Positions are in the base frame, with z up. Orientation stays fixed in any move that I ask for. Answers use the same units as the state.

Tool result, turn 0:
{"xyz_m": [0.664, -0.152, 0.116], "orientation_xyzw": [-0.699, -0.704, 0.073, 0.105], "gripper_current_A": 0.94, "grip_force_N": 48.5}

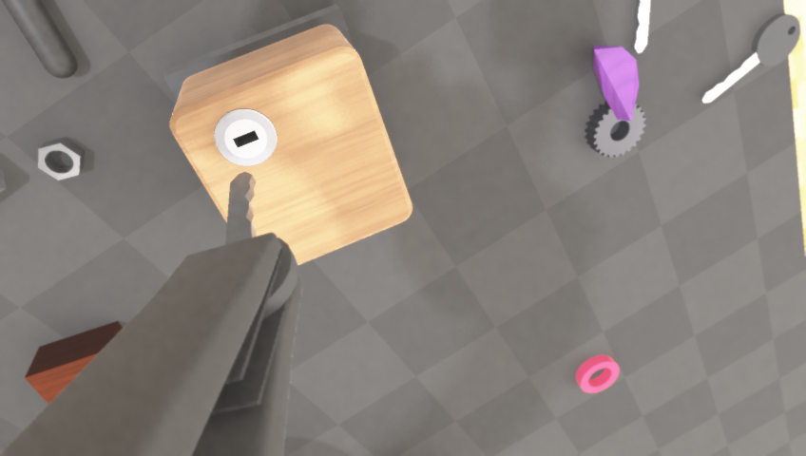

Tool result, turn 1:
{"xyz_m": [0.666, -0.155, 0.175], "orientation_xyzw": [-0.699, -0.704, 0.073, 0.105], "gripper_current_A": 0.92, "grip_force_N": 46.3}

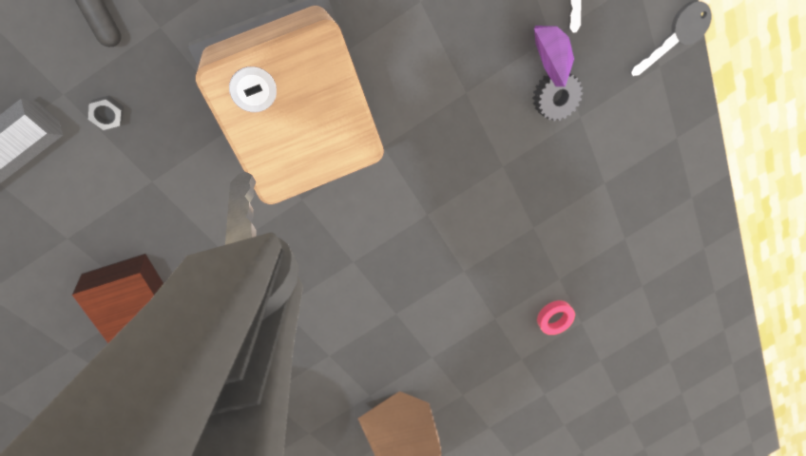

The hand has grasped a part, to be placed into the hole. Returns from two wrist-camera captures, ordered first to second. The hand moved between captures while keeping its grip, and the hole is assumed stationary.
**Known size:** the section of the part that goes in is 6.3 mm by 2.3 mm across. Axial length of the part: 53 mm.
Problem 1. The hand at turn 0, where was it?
[0.664, -0.152, 0.116]
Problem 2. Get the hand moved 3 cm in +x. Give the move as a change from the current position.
[0.030, 0.000, 0.000]
